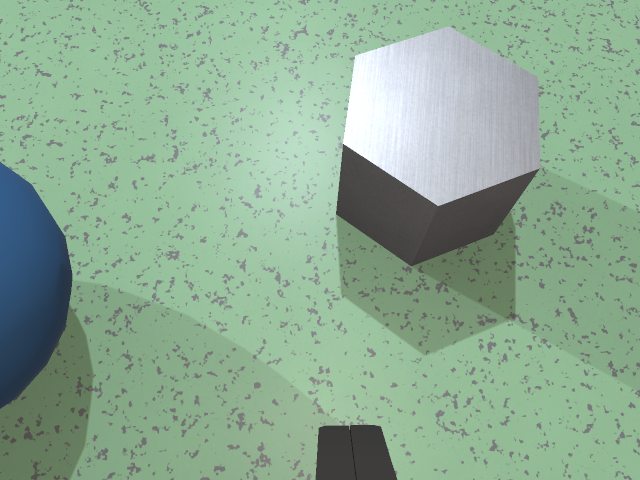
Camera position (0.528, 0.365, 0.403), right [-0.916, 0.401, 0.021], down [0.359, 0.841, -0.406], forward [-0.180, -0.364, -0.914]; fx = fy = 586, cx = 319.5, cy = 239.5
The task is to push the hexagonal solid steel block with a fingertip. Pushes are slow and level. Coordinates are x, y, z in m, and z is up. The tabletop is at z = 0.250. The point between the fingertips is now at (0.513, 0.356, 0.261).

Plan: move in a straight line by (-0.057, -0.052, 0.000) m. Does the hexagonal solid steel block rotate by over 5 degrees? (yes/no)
yes

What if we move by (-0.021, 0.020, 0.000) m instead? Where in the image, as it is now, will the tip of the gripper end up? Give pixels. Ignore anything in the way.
(471, 479)

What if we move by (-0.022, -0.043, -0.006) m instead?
(353, 250)
